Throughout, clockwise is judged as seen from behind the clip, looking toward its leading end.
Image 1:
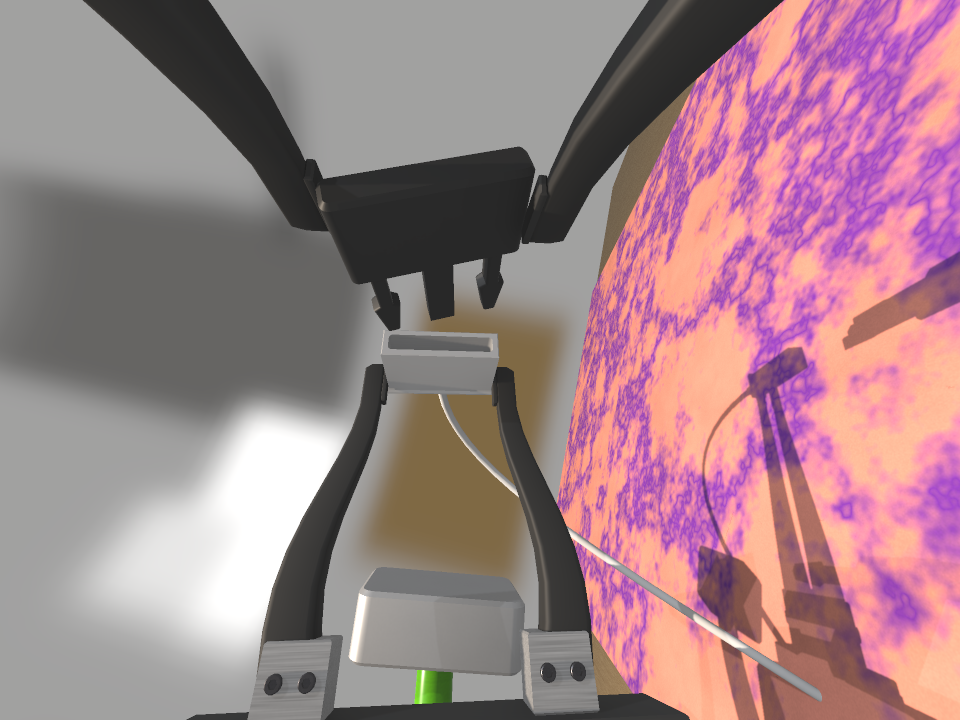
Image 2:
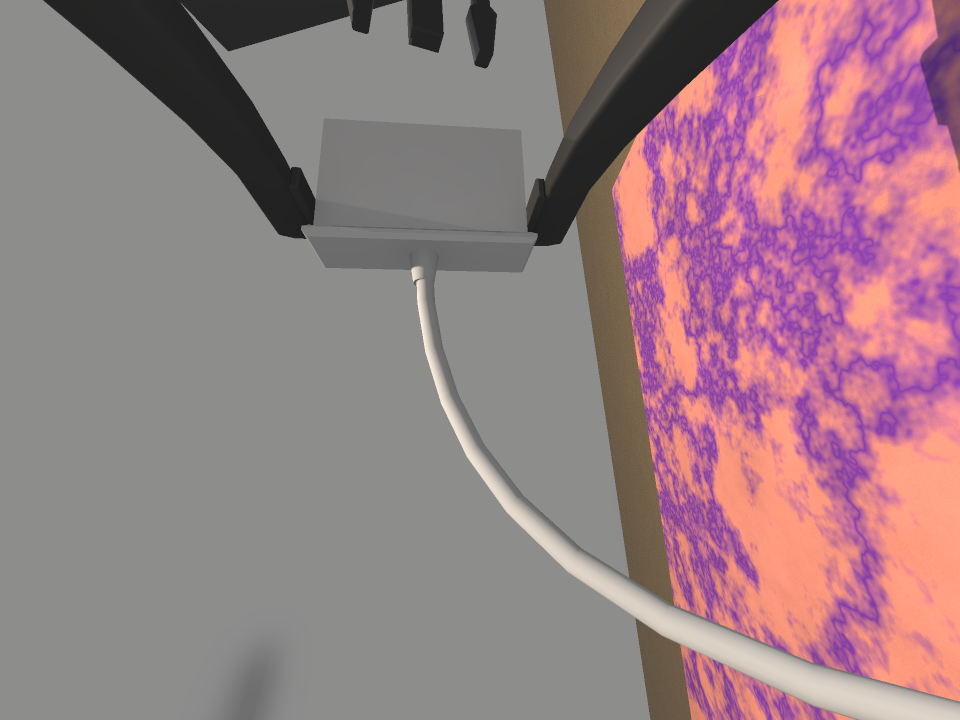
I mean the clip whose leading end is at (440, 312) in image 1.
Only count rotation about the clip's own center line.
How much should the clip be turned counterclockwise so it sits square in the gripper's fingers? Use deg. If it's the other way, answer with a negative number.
-15
